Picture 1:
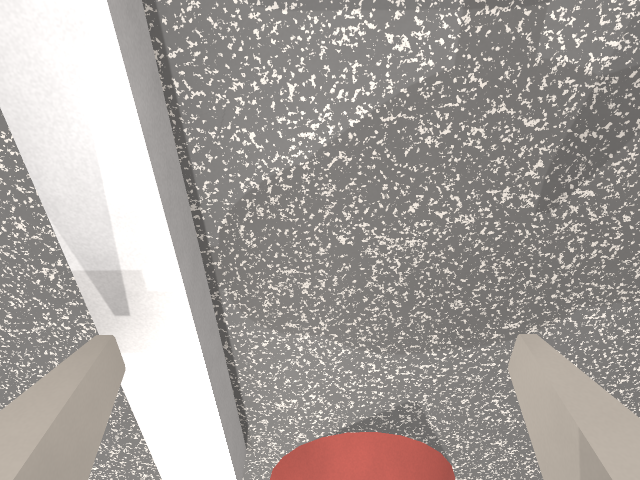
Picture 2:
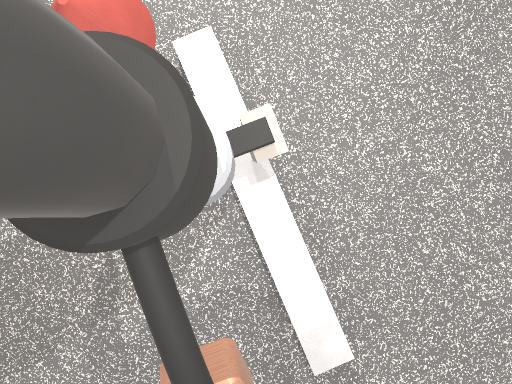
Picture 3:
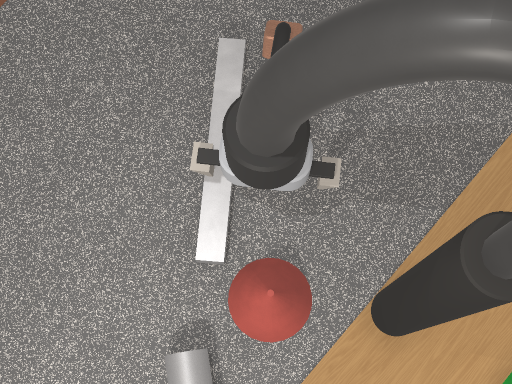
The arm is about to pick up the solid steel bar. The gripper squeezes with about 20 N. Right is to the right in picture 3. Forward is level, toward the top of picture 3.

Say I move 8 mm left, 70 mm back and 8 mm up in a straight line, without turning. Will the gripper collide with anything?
No
